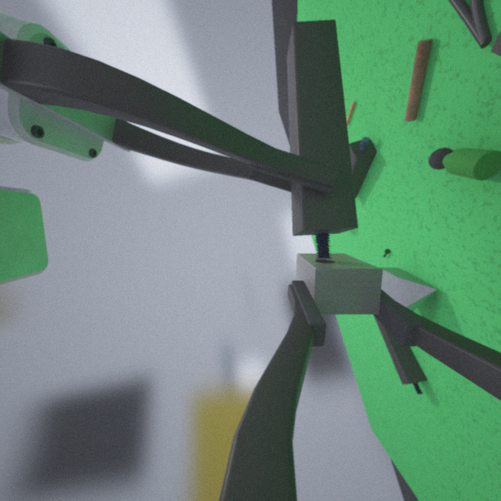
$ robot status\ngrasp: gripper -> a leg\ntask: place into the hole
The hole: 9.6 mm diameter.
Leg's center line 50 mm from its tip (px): [317, 159]
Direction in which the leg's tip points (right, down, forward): [0.05, 1.00, -0.04]
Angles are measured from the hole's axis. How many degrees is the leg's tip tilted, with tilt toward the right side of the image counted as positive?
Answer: 6°
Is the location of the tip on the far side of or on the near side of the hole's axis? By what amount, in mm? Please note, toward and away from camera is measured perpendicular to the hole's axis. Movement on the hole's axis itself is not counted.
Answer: Hard to tell from this view: somewhere between 8 mm to the near side and 4 mm to the far side. I'd look again from closer, or from another side.
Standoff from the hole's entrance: 1 mm
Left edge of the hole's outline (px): [314, 260]
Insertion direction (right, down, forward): [0.00, 0.99, 0.15]
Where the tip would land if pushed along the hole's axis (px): [323, 260]
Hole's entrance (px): [324, 261]
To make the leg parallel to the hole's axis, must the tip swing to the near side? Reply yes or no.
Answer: No
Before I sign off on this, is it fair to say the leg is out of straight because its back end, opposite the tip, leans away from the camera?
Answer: Yes
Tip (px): [323, 259]
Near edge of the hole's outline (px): [324, 263]
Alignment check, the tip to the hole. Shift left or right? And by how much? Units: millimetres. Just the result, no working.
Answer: Right, 1 mm
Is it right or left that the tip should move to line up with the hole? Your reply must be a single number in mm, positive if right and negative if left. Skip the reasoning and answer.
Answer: 1
